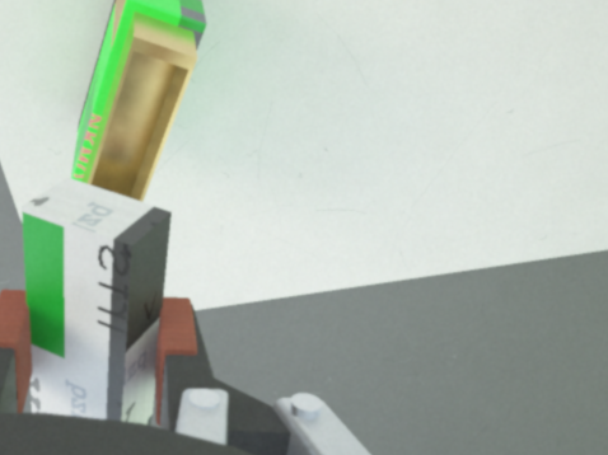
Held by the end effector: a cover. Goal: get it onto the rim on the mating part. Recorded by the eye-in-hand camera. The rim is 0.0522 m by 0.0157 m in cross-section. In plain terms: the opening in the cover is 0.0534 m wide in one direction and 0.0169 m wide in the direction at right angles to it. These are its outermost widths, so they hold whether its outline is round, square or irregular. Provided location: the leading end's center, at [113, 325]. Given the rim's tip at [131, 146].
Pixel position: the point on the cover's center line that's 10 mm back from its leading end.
[85, 352]
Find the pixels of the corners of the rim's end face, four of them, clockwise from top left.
[133, 36], [197, 58], [129, 237], [75, 221]
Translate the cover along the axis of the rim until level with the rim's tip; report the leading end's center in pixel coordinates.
[120, 174]
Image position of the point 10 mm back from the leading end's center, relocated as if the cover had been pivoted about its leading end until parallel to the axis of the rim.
[111, 359]
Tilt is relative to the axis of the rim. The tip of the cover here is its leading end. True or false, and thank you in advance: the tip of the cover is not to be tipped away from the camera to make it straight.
True
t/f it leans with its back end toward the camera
true
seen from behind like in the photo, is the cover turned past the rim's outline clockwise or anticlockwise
anticlockwise
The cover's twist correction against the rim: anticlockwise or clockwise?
The twist correction is clockwise.
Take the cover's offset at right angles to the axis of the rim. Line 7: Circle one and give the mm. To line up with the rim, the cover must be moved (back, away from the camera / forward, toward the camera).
Forward, toward the camera, 8 mm
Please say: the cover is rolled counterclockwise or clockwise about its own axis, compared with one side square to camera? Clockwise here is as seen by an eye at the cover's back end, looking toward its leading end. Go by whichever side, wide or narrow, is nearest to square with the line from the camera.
Counterclockwise
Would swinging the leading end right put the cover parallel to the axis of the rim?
No
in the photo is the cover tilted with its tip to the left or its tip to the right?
right
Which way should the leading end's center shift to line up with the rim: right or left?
Right
